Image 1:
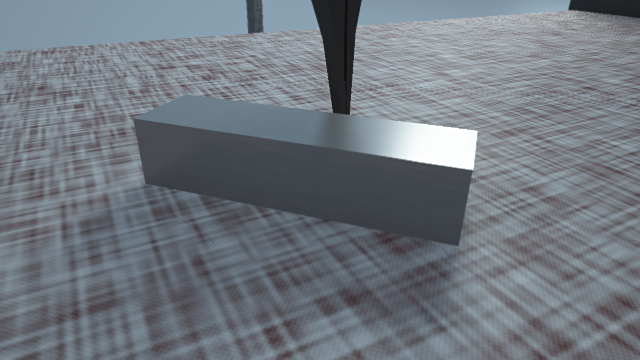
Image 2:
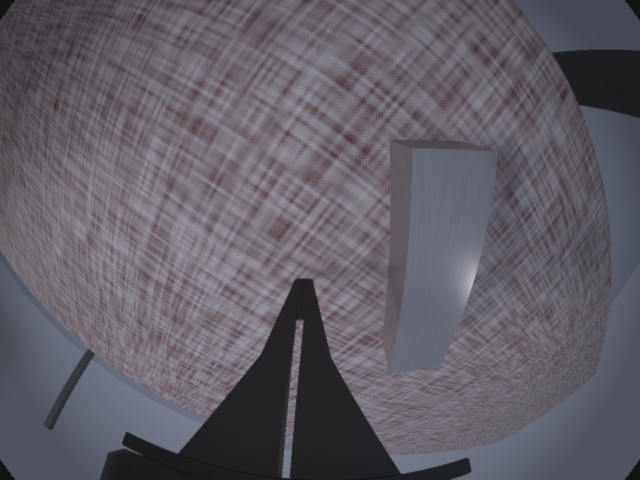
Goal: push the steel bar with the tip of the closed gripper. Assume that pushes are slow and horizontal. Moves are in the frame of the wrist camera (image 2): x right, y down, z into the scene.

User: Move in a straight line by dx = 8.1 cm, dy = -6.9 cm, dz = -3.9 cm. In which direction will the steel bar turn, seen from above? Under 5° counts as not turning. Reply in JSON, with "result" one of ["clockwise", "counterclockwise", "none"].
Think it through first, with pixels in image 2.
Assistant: The push goes from [304, 280] to [478, 136].
In image 2, it goes mostly right.
The center of mass is at [428, 277]. Projected to the push's height, it's at [422, 267].
The push's line passes above the center of mass.
Pushing right, above the center of mass, turns it clockwise.
Answer: {"result": "clockwise"}

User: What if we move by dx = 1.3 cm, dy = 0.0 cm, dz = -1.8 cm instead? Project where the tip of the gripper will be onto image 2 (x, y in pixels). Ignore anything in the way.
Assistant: [330, 287]

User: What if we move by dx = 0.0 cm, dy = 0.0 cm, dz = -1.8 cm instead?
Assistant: [301, 288]
